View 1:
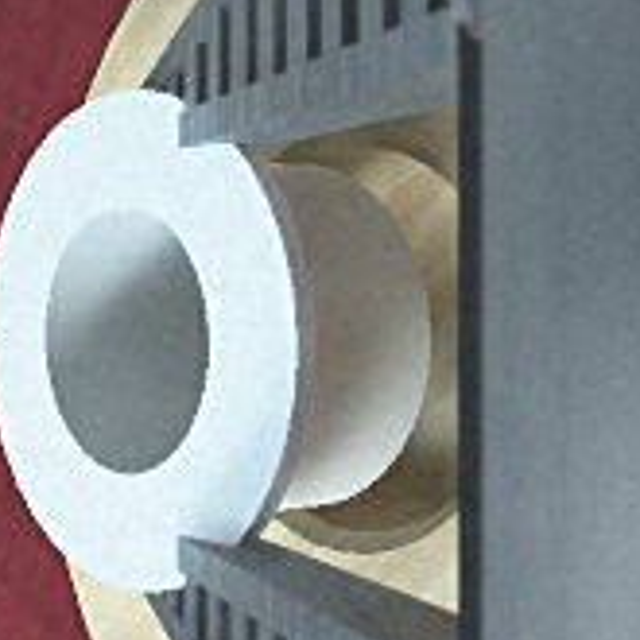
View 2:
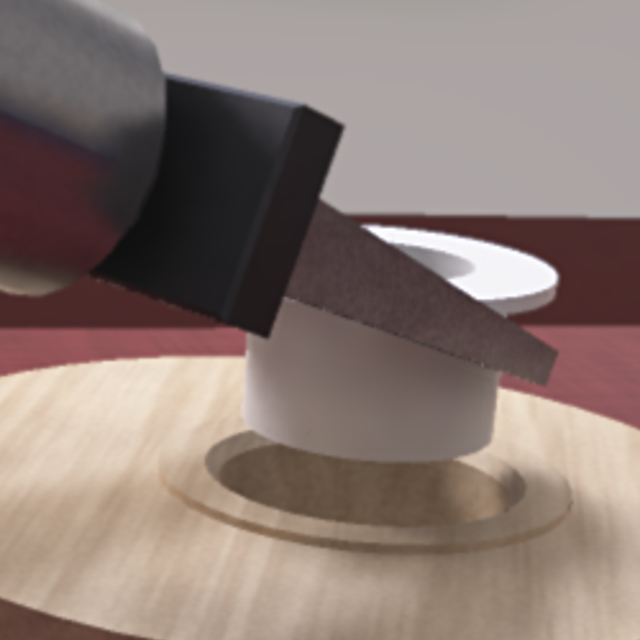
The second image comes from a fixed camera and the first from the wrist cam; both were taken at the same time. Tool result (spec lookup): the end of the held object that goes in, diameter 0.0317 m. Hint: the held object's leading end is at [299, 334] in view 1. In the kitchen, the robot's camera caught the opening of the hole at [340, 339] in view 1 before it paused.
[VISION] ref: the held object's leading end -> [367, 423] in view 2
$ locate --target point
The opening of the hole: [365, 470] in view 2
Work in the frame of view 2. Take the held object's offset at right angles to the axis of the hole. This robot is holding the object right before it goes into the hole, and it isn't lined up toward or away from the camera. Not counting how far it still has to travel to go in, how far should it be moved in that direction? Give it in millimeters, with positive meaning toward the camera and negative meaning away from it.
-1 mm
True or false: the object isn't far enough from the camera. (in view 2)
True
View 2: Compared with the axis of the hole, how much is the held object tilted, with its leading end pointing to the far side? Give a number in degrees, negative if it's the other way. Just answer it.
-1
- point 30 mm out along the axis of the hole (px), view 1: [92, 346]
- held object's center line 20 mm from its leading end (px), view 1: [130, 339]
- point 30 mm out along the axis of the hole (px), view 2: [386, 239]
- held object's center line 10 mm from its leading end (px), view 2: [374, 346]
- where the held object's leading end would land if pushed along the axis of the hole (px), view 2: [362, 473]
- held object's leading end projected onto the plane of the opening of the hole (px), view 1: [349, 333]
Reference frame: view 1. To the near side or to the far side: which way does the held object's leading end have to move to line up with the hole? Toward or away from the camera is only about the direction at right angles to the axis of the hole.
far side
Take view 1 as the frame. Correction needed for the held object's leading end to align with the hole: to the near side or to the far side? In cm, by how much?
far side, 0.1 cm
